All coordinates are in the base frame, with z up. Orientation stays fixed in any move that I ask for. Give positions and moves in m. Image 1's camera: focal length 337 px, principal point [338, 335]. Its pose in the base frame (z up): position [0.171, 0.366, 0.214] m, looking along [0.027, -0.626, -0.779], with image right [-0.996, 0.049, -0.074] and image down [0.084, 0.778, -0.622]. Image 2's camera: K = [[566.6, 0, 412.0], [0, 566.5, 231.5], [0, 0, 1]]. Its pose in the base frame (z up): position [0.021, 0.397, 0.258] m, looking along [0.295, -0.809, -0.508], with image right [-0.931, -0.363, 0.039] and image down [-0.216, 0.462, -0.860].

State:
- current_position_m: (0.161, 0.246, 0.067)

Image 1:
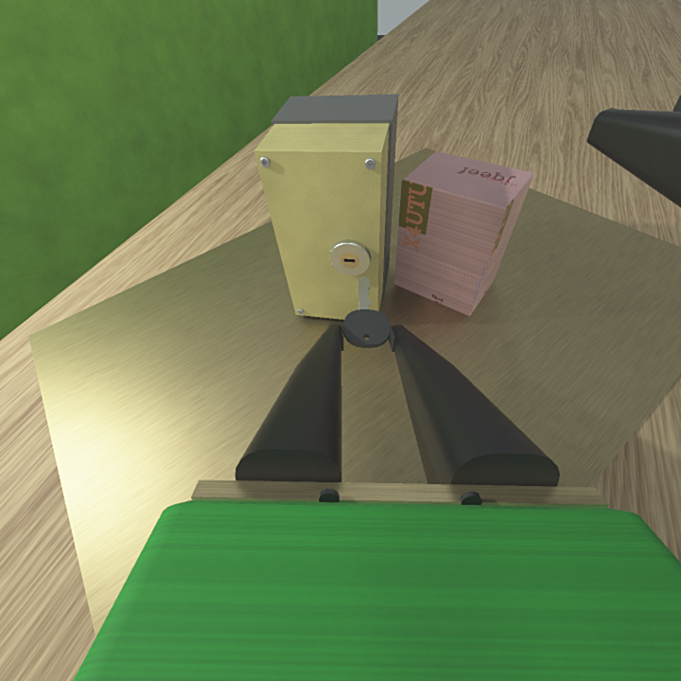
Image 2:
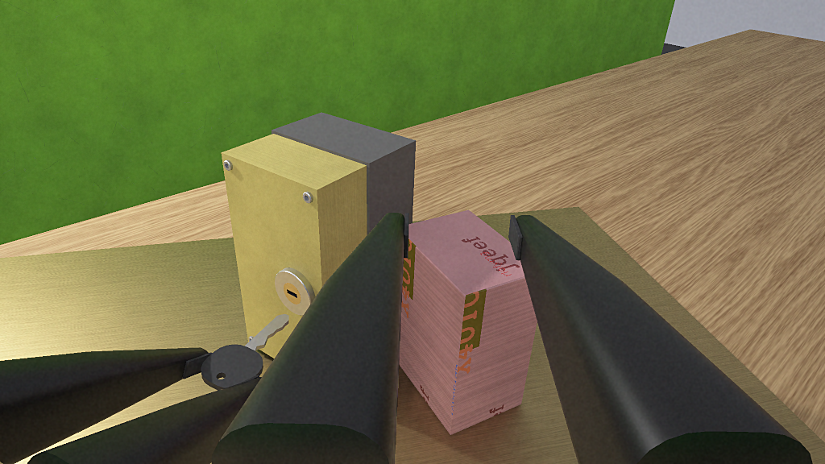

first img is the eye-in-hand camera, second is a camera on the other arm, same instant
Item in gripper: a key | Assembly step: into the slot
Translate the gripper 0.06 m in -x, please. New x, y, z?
(0.101, 0.246, 0.067)

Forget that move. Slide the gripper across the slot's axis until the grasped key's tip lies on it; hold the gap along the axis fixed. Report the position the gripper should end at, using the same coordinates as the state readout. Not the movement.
(0.172, 0.243, 0.067)
